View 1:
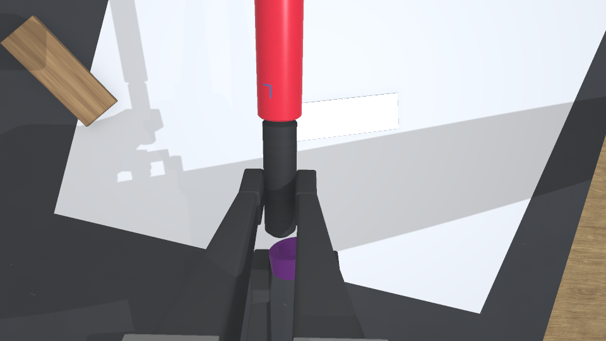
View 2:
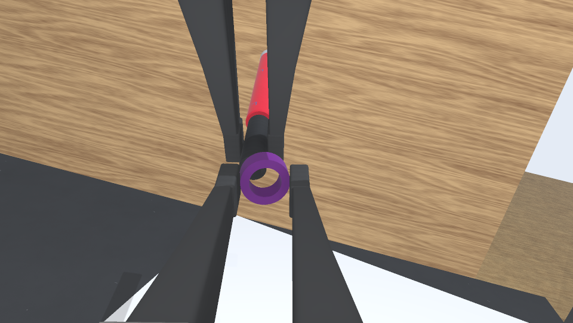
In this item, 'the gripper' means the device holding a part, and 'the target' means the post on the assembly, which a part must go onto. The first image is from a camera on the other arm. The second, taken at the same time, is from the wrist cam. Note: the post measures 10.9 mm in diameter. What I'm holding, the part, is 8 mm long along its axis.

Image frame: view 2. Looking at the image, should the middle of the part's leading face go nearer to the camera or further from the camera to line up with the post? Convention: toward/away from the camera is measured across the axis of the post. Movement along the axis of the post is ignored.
further
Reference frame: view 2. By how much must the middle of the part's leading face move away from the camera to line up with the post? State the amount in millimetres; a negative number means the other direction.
2.7
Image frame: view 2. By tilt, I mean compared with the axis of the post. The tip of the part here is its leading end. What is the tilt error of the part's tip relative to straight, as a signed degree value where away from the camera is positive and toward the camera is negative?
+9°
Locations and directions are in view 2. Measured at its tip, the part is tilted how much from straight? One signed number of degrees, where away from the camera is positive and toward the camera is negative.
+9°
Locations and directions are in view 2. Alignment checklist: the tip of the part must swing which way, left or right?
right
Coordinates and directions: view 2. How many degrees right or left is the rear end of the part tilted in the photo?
7° right.
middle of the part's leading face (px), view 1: (293, 247)
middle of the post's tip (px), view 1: (280, 232)
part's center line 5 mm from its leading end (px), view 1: (295, 260)
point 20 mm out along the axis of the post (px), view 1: (280, 278)
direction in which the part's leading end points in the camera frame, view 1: [-0.13, -0.96, -0.27]
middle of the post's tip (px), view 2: (252, 171)
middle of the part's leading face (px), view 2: (263, 173)
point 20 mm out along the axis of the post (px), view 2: (247, 202)
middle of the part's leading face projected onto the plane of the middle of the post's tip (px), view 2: (264, 166)
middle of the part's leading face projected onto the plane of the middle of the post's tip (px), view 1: (293, 236)
